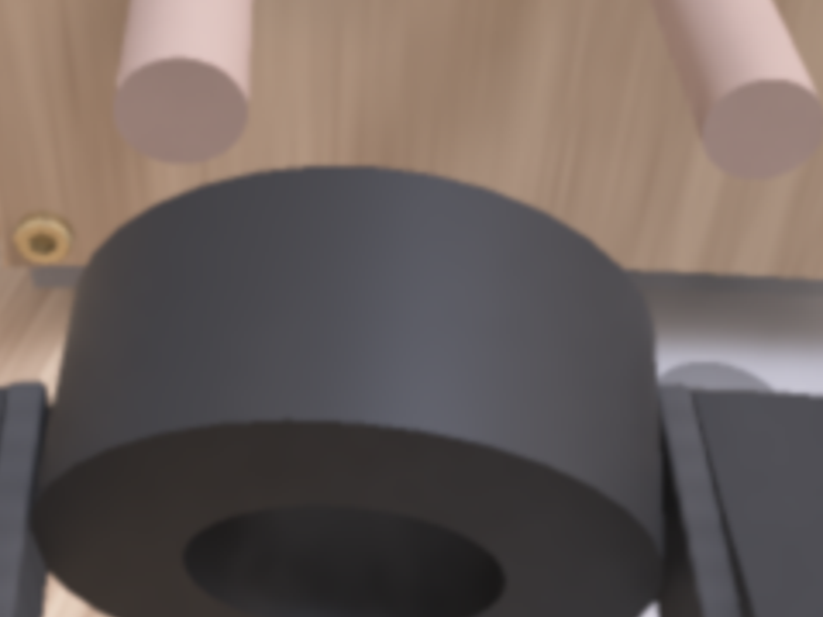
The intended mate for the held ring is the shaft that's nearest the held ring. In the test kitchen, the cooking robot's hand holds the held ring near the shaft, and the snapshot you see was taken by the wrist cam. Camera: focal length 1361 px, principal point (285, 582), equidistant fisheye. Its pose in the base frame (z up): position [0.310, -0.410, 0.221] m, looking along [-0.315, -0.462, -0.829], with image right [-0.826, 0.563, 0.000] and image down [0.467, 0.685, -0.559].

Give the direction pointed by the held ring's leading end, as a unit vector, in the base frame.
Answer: [-0.63, -0.75, 0.20]

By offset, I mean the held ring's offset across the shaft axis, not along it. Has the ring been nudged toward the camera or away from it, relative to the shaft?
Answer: Away from it

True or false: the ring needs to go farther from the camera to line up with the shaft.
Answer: False

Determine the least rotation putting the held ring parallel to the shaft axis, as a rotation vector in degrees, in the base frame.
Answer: [10, -7, 5]

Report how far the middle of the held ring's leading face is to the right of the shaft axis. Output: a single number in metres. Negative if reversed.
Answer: 0.0098

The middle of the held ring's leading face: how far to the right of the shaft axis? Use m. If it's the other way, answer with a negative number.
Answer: 0.0098

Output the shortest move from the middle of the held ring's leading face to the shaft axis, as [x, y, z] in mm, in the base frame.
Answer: [8.1, -5.5, 2.1]
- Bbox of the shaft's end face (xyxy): [113, 57, 247, 164]
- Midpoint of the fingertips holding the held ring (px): (350, 417)
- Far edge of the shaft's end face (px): (182, 164)

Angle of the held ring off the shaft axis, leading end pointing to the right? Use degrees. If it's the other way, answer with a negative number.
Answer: 5

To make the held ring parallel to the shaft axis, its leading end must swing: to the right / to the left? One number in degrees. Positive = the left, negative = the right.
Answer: 5
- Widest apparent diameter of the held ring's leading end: 583 px
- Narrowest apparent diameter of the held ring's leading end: 316 px
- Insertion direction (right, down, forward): [0.00, -0.83, 0.56]
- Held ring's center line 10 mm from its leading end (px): (347, 532)
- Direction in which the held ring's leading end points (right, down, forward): [0.09, -0.92, 0.38]
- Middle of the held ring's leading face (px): (362, 349)

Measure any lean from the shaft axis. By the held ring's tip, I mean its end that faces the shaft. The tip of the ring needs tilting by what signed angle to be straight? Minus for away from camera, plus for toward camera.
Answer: -12°

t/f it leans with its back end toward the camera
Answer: false
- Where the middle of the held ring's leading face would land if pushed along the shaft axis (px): (351, 139)

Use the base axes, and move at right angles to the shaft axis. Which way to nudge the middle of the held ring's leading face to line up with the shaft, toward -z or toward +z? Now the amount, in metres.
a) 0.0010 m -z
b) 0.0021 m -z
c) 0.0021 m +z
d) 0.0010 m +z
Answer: c
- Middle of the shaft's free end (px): (180, 112)
